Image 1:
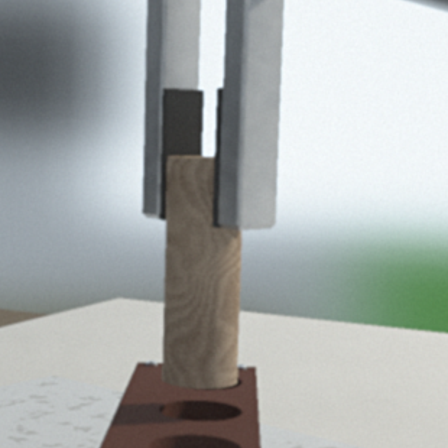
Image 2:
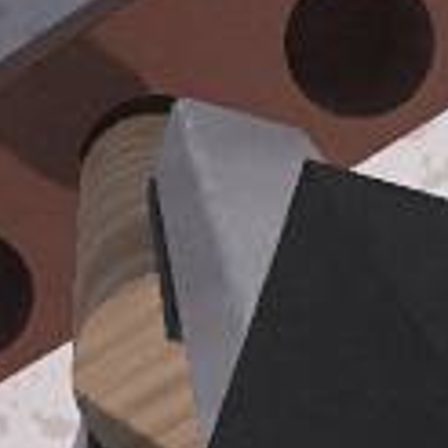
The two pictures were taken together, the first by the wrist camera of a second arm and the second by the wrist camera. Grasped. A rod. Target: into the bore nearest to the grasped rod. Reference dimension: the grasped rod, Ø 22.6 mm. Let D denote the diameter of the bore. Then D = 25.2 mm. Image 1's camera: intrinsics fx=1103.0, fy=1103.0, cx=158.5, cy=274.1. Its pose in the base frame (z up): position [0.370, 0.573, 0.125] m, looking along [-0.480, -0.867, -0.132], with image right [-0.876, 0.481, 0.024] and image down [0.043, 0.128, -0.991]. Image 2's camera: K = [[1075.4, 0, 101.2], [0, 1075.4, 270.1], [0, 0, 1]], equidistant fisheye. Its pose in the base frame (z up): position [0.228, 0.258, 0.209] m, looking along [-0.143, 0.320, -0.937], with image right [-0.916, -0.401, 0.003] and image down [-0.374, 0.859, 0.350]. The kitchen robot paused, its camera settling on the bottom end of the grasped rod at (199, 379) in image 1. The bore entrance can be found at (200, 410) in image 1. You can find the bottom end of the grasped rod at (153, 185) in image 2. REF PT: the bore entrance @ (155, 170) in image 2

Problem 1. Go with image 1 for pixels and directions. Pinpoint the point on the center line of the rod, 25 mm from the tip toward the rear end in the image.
(201, 297)

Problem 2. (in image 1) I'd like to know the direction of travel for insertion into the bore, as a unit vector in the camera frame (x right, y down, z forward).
[-0.02, 0.99, 0.13]

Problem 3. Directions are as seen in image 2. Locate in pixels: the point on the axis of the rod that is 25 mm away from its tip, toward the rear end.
(163, 237)

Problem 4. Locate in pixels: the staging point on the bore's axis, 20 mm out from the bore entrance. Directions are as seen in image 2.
(163, 206)

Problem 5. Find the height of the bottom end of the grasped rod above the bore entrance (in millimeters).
9.5 mm

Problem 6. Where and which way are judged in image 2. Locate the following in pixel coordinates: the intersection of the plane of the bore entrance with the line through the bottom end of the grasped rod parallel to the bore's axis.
(150, 169)

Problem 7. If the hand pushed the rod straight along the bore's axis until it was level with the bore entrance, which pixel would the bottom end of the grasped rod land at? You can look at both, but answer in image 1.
(198, 410)

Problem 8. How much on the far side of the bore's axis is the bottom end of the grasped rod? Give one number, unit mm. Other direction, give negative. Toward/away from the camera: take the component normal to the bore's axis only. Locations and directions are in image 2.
-0.3

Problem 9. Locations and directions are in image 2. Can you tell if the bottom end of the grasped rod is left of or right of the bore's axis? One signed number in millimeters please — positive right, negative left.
-0.8

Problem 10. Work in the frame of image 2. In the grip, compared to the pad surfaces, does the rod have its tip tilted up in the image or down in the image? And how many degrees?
0°
